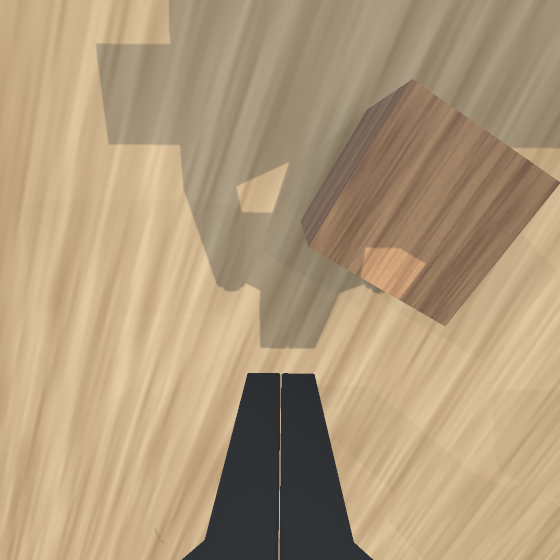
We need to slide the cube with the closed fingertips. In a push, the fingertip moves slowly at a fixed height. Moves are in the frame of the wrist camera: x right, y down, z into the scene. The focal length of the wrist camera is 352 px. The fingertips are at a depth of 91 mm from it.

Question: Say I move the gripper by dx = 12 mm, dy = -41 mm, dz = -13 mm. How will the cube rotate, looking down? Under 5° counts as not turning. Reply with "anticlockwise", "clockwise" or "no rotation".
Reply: clockwise
